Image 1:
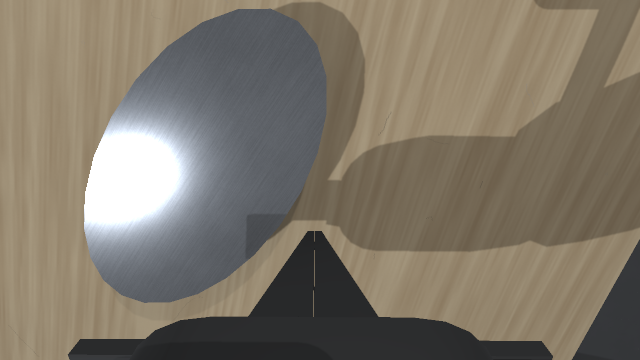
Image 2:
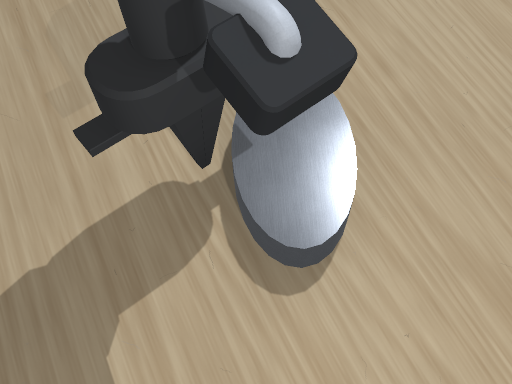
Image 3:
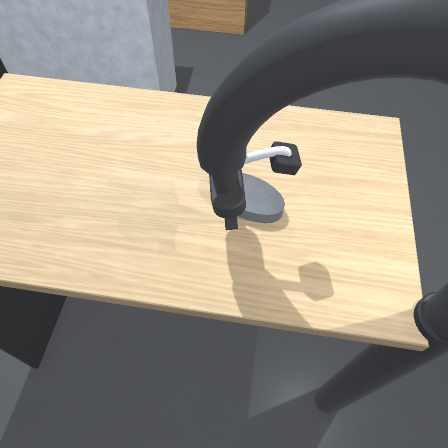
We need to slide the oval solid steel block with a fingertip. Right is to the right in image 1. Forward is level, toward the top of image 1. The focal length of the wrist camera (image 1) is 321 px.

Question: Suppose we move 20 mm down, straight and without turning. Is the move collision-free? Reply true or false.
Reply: false

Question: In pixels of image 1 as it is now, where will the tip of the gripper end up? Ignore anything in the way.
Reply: (314, 220)

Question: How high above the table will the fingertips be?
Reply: -6 mm

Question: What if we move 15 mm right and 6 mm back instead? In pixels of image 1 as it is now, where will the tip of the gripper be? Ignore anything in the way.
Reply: (343, 246)
